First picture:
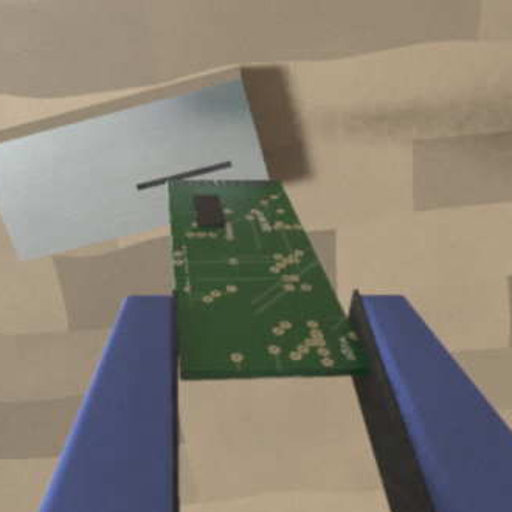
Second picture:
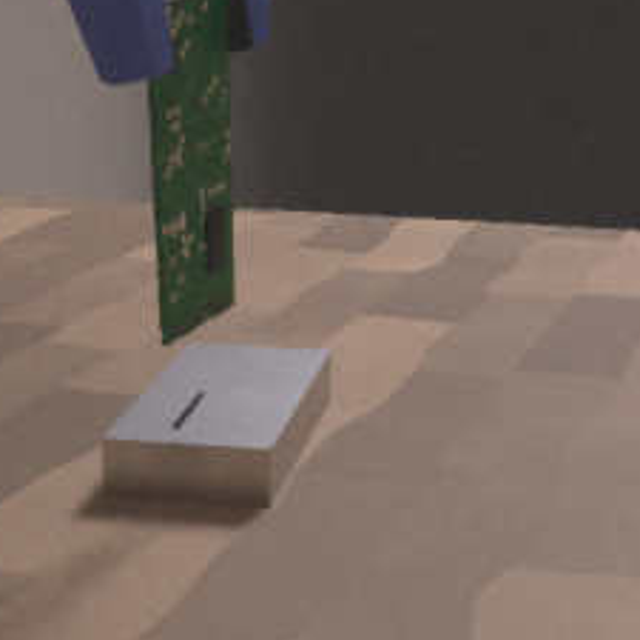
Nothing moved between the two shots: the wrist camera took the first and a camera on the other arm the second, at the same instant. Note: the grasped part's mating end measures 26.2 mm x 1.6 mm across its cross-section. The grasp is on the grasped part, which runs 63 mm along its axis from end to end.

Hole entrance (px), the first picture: [183, 175]
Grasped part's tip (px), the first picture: [223, 182]
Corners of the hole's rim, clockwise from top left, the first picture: [135, 184], [230, 160], [232, 166], [137, 190]
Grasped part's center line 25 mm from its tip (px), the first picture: [238, 236]
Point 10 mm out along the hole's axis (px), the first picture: [182, 192]
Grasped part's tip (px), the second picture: [199, 325]
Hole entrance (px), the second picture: [189, 410]
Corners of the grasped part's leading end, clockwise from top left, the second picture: [160, 346], [228, 305], [235, 306], [167, 347]
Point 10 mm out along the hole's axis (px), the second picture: [188, 364]
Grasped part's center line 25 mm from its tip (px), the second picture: [194, 202]
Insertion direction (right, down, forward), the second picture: [0.03, 0.92, 0.40]
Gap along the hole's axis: 22 mm
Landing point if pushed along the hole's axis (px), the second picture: [200, 428]
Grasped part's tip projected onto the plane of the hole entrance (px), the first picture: [221, 146]

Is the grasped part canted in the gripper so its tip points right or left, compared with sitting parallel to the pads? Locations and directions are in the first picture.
Left

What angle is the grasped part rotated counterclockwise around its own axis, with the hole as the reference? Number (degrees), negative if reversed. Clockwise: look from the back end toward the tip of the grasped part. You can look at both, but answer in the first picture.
-18

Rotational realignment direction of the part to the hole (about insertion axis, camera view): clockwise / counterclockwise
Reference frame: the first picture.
counterclockwise

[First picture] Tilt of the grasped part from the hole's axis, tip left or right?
Left

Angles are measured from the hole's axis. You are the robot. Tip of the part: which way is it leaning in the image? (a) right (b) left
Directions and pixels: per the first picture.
b

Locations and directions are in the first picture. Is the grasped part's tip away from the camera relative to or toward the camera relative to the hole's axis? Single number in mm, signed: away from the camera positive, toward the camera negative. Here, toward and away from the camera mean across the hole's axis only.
-9

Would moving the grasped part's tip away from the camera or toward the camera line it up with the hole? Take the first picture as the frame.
Away
